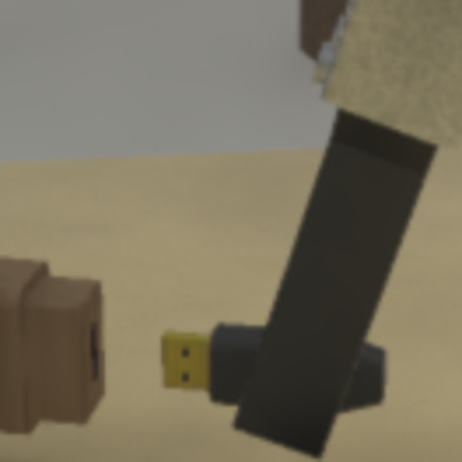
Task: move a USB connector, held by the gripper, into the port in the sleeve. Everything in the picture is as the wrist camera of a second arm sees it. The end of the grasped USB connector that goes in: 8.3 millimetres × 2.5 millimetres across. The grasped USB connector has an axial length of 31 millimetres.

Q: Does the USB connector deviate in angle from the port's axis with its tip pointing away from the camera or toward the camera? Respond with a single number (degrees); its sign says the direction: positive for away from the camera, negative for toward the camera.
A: 0
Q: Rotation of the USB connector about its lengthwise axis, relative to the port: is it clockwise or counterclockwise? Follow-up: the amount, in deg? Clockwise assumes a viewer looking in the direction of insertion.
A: Unclear from this view: probably between 7 degrees clockwise and 21 degrees counterclockwise. I'd look again from closer, or from another side.
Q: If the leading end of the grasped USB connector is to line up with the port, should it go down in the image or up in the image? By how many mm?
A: Up, 0.2 mm
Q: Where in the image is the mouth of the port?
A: [94, 352]
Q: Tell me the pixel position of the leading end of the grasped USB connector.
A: [163, 359]
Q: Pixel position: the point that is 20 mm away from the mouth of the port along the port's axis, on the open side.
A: [236, 364]
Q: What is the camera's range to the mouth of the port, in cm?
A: 25.8 cm
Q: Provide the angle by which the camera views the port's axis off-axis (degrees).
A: 77 degrees
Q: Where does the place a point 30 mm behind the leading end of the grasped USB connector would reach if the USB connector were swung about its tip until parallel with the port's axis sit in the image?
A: [377, 376]
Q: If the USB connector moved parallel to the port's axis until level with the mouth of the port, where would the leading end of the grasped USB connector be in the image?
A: [94, 353]
